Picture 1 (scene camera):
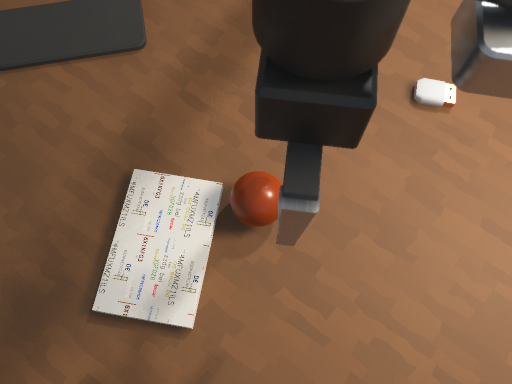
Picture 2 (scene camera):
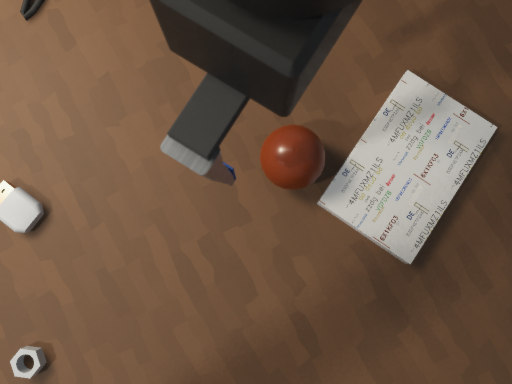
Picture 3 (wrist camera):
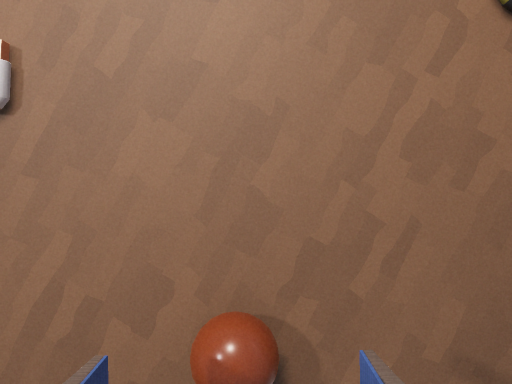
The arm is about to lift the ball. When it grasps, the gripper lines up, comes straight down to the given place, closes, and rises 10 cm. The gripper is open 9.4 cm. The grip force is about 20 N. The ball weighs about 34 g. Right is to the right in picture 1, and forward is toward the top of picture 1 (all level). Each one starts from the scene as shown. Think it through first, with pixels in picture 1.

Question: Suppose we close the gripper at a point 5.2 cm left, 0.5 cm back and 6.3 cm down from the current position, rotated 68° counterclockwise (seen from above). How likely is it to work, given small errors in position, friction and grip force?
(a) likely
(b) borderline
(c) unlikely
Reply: Open fingertips: (177, 184) and (273, 237)
Their height above the table: 2.7 cm
Way in: clear.
The fingers overlap it by 1.2 cm from their tips.
They only catch its edge, so the first finger pushes it aside.
Answer: c

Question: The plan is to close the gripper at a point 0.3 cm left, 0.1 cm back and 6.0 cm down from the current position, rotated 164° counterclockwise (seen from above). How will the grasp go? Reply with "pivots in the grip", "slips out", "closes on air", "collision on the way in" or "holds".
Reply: Open fingertips: (261, 255) and (303, 158)
Their height above the table: 3.0 cm
Way in: clear.
The fingers overlap it by 1.1 cm from their tips.
They meet a corner or a slope.
That's too steep for friction to hold.
Answer: slips out
